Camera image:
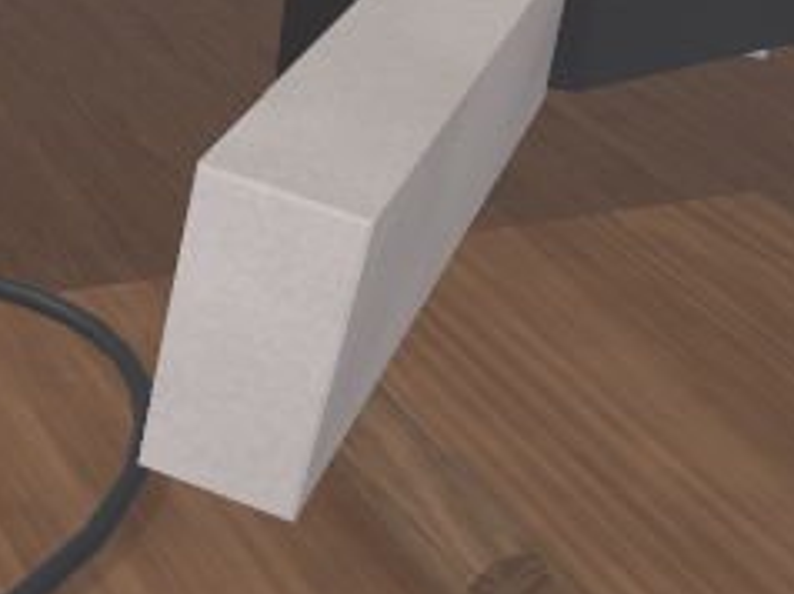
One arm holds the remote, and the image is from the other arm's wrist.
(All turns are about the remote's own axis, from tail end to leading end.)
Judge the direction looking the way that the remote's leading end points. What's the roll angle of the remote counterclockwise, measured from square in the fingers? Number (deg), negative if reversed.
5.9
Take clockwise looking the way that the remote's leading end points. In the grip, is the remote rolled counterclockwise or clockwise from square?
Counterclockwise
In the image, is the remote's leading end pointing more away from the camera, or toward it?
Toward
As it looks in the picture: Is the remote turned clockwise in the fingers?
Yes
